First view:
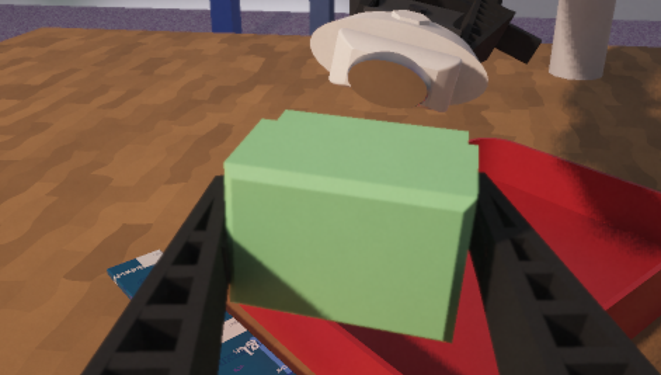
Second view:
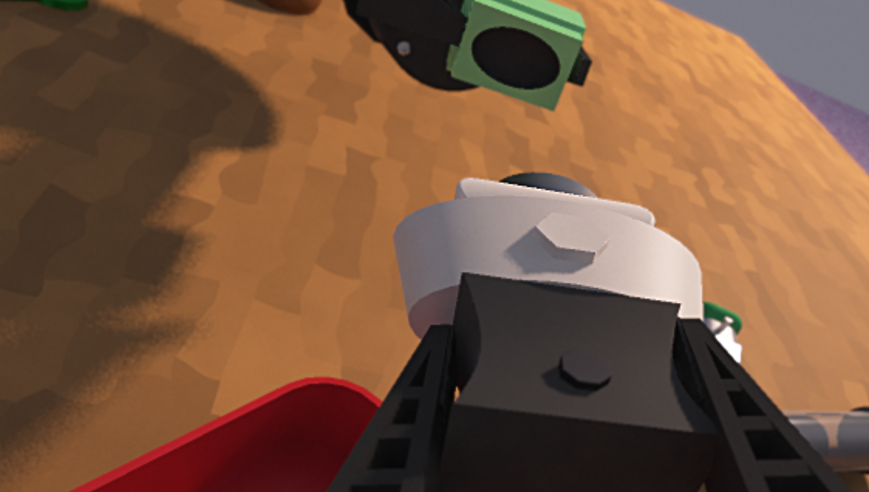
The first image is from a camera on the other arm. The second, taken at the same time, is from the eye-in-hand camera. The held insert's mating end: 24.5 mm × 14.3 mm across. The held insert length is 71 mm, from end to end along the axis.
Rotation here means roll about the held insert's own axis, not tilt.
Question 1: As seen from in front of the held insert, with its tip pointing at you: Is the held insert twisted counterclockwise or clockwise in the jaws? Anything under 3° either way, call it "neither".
Counterclockwise
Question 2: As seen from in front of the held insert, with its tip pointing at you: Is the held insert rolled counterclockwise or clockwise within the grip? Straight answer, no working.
Counterclockwise
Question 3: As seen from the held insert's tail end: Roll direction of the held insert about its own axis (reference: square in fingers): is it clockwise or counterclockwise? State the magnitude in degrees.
13° clockwise
